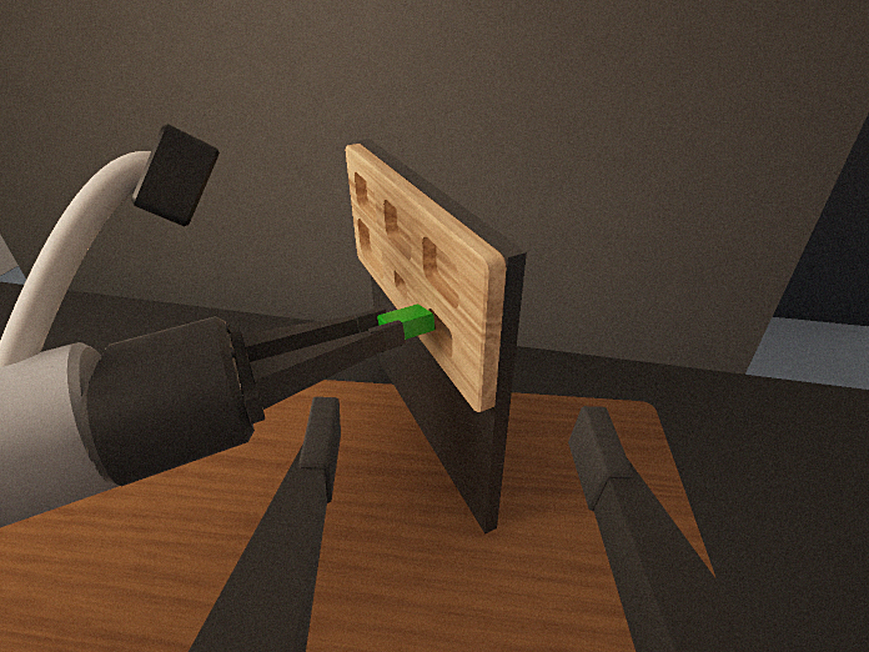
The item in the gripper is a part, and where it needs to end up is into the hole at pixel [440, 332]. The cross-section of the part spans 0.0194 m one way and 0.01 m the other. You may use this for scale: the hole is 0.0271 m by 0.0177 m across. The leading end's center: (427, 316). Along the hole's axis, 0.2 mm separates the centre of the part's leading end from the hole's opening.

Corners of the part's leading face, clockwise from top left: (419, 304), (433, 313), (435, 328), (421, 318)
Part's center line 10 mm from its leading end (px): (410, 321)
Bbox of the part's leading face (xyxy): [419, 304, 435, 328]
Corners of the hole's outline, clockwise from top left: (428, 305), (452, 333), (452, 360), (429, 331)
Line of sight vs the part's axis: 70°
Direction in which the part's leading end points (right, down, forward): [0.91, -0.27, 0.32]
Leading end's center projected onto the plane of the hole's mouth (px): (427, 316)
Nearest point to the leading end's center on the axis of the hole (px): (439, 332)

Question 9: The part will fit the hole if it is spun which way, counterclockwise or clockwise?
clockwise

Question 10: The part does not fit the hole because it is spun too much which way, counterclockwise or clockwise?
counterclockwise

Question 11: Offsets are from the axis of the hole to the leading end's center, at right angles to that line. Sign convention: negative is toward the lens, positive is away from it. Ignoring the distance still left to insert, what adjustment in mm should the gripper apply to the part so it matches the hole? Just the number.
-11

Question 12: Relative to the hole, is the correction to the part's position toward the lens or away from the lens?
Toward the lens

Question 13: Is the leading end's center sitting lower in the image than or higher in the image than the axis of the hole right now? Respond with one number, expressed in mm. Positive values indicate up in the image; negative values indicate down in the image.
+10

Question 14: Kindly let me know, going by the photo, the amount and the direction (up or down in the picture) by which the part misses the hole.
Up, 10 mm

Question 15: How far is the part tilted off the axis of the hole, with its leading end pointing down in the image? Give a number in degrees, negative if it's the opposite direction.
0
